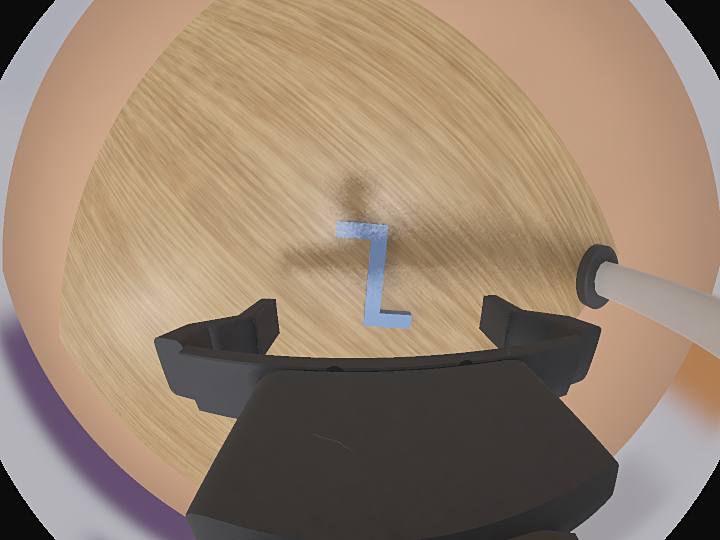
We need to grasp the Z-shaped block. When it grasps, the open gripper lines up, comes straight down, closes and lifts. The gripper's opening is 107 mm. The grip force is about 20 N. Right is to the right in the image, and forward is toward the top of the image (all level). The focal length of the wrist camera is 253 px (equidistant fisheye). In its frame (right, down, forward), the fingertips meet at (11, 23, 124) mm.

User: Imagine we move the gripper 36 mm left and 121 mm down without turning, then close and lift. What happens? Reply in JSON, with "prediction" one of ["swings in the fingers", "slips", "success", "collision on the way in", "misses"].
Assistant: {"prediction": "success"}

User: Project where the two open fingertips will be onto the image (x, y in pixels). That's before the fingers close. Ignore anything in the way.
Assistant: (281, 269) and (390, 268)

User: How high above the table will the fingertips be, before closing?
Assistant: 8 mm

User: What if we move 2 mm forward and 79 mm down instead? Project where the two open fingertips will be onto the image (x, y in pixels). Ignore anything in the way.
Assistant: (308, 276) and (439, 275)

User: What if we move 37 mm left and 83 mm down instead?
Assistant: (267, 278) and (395, 277)
